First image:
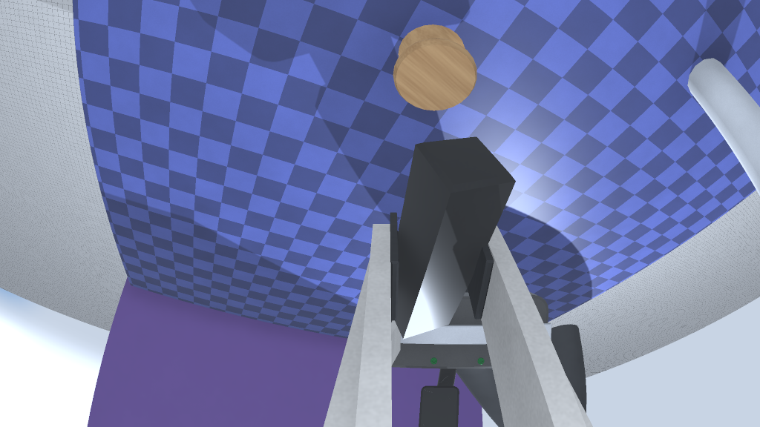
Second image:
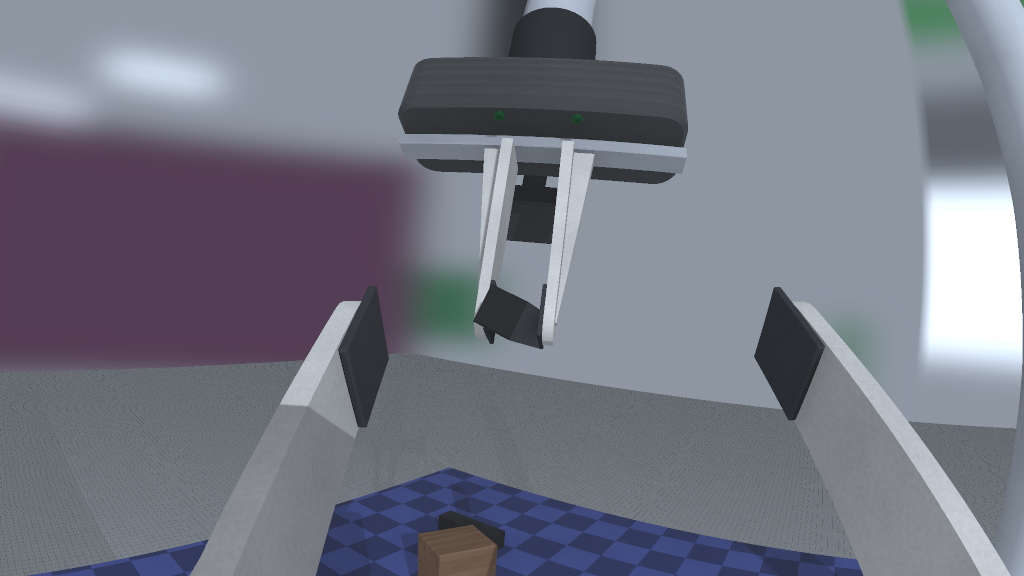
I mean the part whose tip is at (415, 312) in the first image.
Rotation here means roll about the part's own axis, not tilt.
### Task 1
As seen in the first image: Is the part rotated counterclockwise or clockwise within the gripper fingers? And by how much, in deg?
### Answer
21.5° counterclockwise
